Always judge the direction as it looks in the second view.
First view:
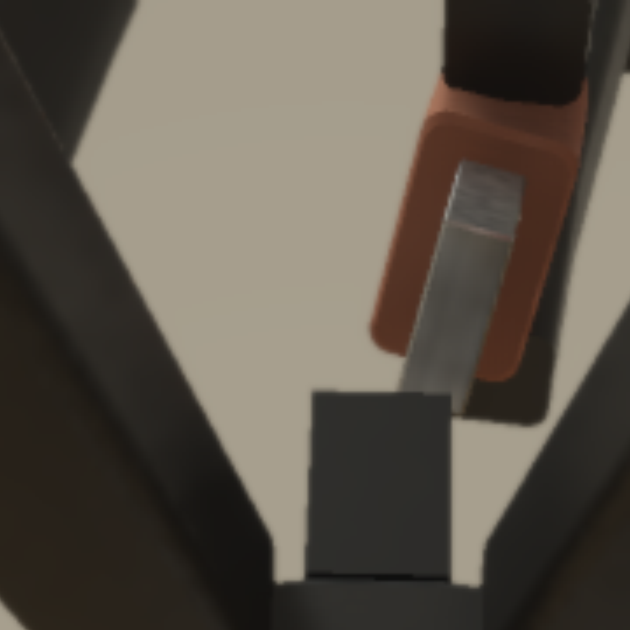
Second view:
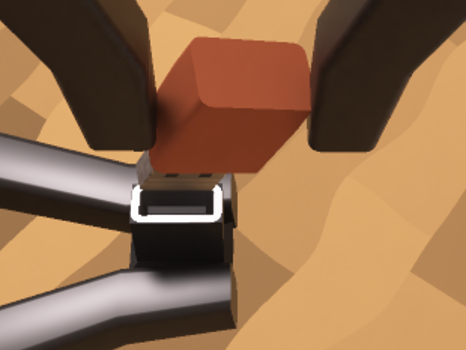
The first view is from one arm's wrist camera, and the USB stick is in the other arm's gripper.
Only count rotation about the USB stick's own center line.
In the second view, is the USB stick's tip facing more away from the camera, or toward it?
away
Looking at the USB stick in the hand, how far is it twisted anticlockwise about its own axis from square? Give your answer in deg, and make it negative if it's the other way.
10
